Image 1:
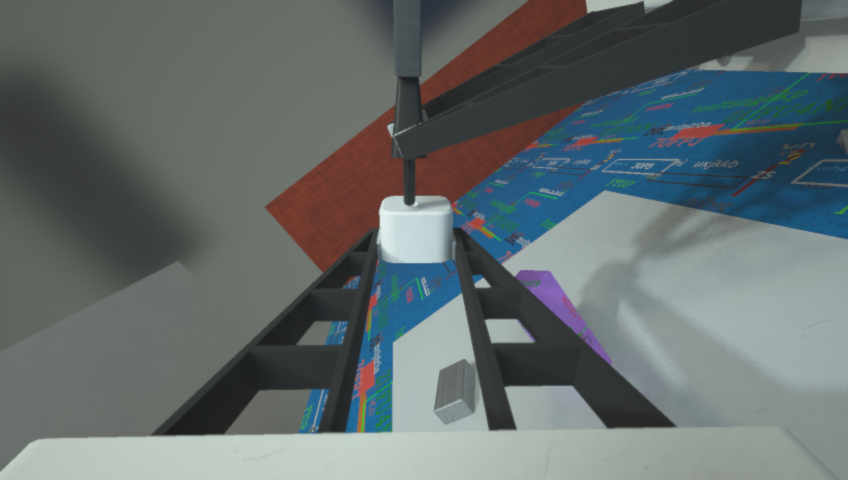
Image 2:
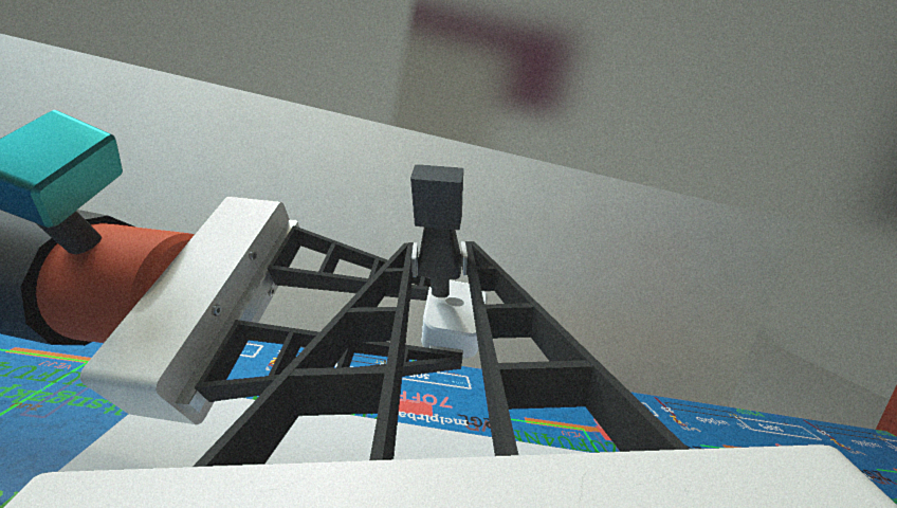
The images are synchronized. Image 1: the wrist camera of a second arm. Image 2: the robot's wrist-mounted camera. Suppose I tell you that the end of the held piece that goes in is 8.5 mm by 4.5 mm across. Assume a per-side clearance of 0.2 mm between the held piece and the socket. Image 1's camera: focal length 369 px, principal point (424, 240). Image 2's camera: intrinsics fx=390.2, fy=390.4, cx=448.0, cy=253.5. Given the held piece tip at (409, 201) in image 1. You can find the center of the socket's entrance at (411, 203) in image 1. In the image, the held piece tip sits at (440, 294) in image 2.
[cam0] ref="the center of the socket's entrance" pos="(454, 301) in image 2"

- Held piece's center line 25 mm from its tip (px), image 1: (408, 135)
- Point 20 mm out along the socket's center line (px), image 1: (411, 153)
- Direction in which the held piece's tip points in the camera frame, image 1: [-0.01, 0.90, 0.43]
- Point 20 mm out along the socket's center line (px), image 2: (460, 273)
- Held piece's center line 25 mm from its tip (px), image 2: (439, 256)
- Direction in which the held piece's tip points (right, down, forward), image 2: [0.00, 0.68, 0.73]
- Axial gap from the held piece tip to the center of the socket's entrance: 2.6 mm
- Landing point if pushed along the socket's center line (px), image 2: (439, 297)
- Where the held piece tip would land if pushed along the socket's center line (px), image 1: (409, 208)
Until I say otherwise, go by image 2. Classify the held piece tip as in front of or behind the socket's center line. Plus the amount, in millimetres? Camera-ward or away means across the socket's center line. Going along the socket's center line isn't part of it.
1.0 mm behind
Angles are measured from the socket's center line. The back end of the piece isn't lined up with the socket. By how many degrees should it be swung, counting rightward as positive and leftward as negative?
+5.4°
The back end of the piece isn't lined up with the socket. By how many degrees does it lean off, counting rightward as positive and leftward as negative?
-5.4°
